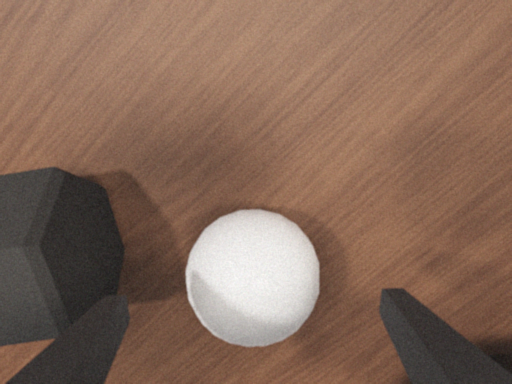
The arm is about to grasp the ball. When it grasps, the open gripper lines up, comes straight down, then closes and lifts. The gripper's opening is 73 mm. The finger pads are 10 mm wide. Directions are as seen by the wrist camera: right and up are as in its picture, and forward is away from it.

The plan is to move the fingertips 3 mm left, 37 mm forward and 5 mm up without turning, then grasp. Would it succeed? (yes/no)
yes
